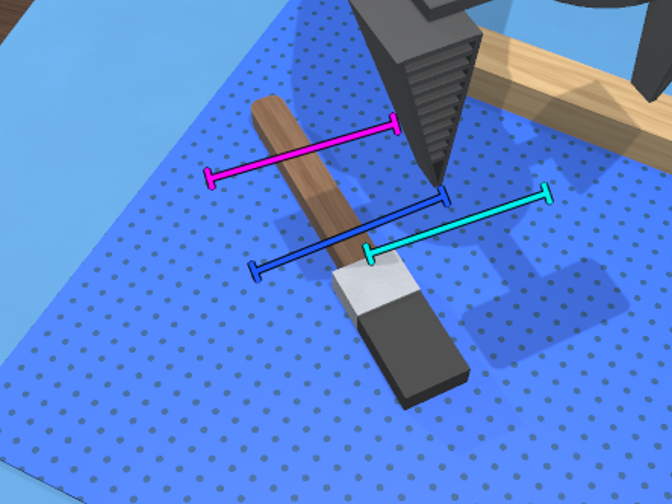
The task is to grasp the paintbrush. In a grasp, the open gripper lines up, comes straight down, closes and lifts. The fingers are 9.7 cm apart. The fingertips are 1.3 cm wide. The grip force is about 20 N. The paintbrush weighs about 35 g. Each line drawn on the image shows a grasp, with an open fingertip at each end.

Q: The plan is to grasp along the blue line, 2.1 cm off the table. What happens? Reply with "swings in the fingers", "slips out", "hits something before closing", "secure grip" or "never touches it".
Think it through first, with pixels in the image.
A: Open fingertips: (254, 271) and (444, 196)
Way in: clear.
Between the pads: nothing. They close 0.9 cm short of it.
Answer: never touches it
